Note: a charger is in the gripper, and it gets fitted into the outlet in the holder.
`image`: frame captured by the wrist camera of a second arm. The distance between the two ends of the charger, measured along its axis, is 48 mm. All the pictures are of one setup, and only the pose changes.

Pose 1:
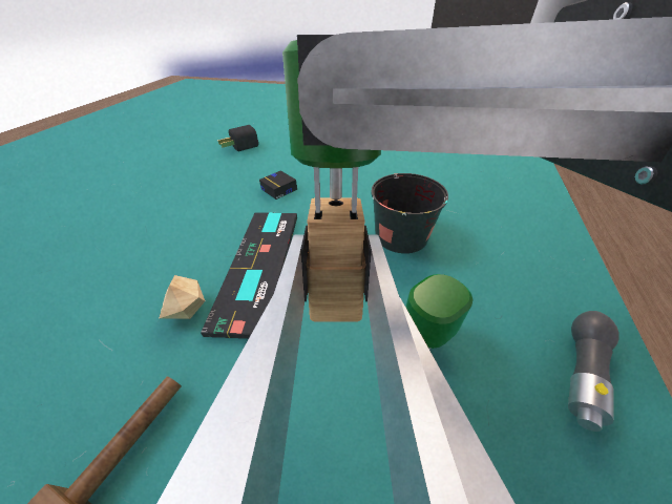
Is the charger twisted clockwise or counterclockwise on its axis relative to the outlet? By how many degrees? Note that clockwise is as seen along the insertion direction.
0°
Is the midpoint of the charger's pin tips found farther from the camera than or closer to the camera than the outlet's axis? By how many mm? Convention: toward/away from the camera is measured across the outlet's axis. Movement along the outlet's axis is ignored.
0.0 mm
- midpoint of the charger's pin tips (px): (335, 204)
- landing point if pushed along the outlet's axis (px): (335, 209)
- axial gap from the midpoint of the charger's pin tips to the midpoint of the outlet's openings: 2.1 mm

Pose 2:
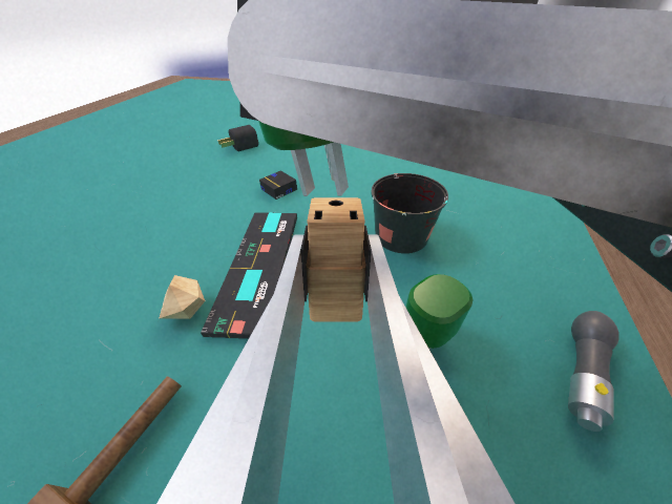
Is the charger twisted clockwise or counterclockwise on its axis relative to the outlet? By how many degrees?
23° clockwise
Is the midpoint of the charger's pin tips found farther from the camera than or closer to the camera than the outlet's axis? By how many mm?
2.7 mm closer
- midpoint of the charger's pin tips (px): (331, 186)
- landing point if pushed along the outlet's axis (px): (332, 212)
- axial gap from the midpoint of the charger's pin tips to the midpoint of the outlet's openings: 9.9 mm

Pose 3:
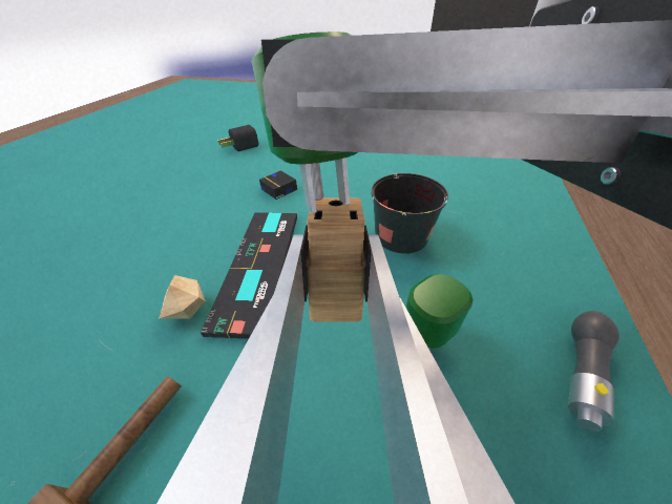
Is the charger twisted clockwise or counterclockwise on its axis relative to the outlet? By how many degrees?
23° counterclockwise
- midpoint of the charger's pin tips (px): (323, 202)
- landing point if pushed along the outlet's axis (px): (323, 209)
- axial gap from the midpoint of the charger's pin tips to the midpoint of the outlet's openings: 2.5 mm

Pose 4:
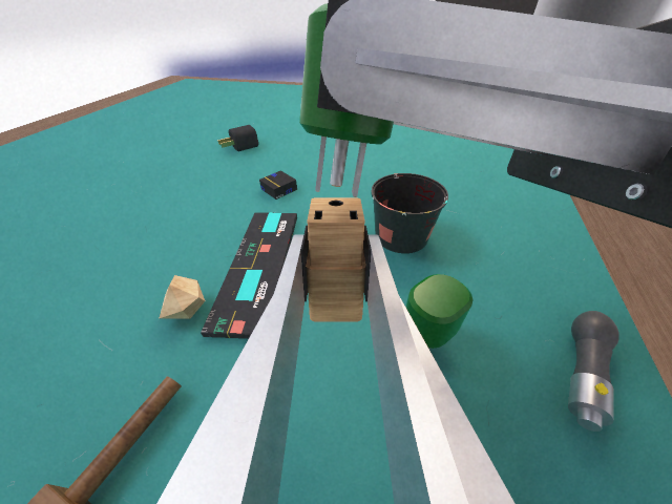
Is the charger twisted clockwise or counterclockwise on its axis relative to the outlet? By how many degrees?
0°
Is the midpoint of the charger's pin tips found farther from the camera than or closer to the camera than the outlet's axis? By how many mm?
0.0 mm
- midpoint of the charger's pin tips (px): (335, 189)
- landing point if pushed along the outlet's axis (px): (335, 209)
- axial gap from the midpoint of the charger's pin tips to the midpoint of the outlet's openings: 7.8 mm

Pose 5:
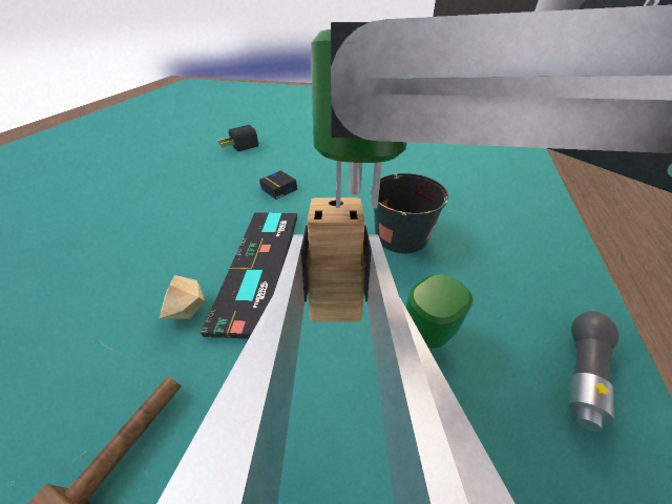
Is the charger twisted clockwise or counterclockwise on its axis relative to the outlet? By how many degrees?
0°
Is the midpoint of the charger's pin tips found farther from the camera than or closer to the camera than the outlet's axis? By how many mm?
0.0 mm
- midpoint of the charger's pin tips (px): (355, 199)
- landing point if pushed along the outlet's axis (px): (354, 209)
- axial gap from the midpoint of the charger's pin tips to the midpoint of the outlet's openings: 4.0 mm

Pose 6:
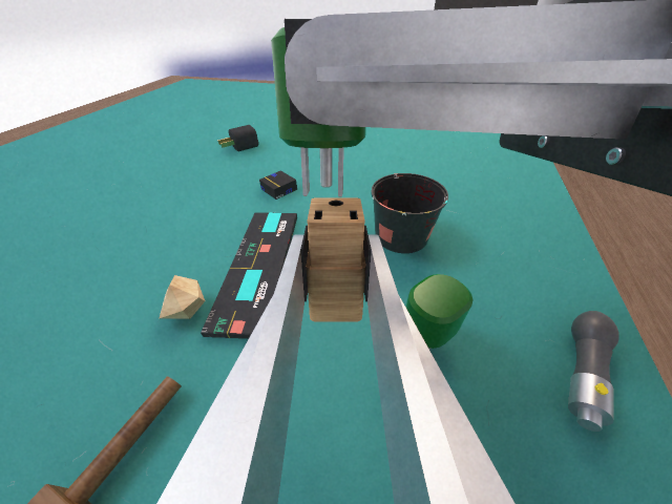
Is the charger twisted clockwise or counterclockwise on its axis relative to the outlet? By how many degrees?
4° clockwise
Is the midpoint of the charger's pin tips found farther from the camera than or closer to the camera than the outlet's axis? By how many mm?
6.7 mm farther
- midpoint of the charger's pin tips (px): (324, 190)
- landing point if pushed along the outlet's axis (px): (325, 202)
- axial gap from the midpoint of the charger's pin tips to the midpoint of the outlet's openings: 4.9 mm

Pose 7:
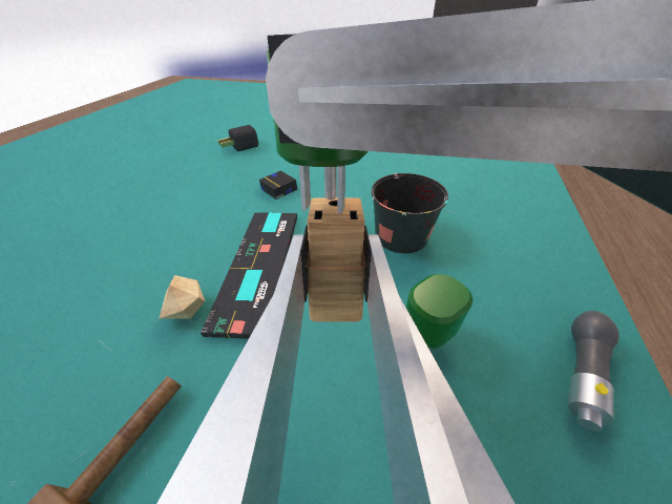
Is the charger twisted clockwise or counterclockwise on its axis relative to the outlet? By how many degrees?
12° clockwise
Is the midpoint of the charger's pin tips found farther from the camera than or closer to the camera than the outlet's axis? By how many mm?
0.1 mm closer
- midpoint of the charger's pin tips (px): (327, 203)
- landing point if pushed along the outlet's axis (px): (327, 209)
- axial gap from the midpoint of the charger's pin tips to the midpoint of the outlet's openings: 2.3 mm

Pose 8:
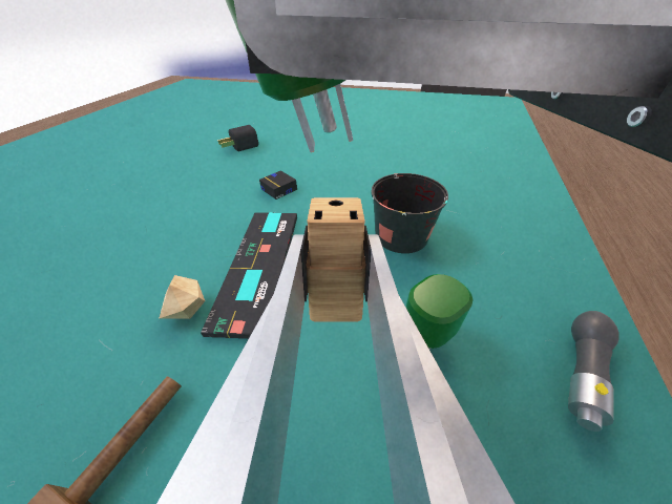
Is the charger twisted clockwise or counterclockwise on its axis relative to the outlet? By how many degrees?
0°
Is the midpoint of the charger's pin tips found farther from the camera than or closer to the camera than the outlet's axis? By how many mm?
3.1 mm farther
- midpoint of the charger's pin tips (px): (331, 137)
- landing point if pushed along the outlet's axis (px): (331, 205)
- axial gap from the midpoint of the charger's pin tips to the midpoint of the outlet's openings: 25.0 mm
